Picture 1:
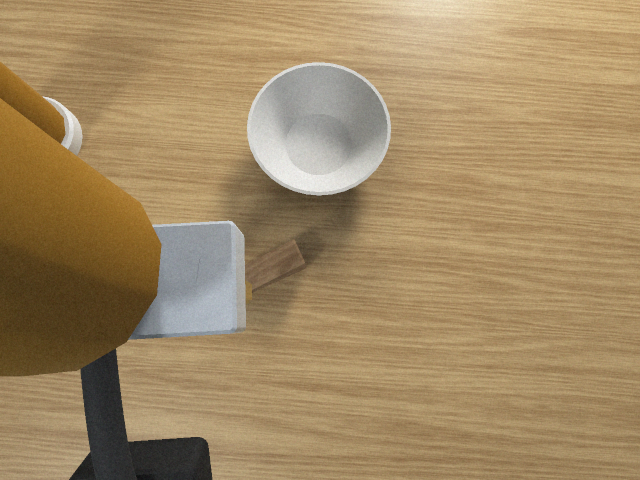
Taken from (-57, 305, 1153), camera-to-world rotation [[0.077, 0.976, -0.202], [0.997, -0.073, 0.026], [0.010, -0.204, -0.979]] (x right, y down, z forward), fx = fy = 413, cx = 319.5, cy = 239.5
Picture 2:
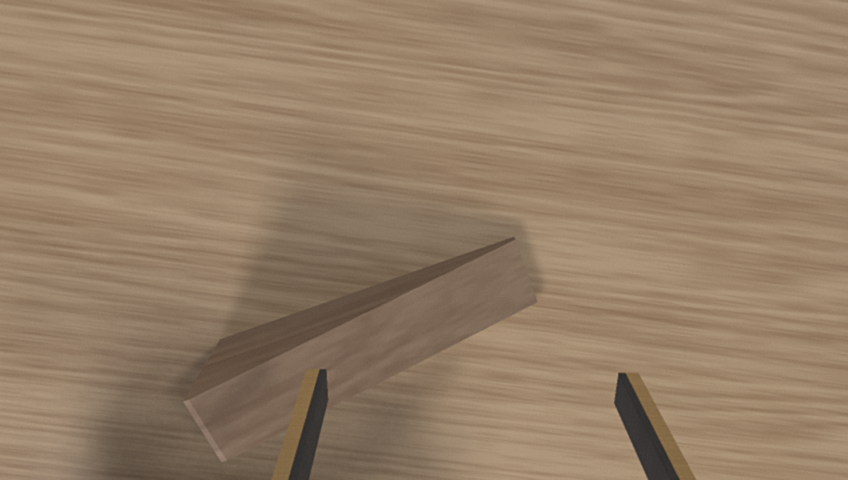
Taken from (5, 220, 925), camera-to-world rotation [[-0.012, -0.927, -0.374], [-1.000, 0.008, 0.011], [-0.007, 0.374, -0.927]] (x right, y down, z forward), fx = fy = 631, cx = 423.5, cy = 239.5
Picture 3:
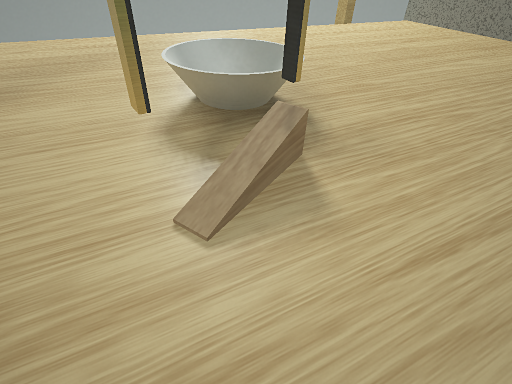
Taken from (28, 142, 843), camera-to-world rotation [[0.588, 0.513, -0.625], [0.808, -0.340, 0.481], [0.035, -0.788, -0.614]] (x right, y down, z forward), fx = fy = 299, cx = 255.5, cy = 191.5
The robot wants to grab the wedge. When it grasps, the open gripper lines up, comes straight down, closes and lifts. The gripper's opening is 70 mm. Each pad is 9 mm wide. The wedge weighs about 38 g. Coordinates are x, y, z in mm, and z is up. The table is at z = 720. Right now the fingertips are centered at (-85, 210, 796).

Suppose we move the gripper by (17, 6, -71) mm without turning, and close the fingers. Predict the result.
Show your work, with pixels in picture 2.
Open fingertips: (337, 218) and (545, 220)
Their height above the table: 5 mm
Way in: clear.
Between the pads: nothing. They close 7 mm to the side of it.
Answer: The fingers miss it, and close on air.
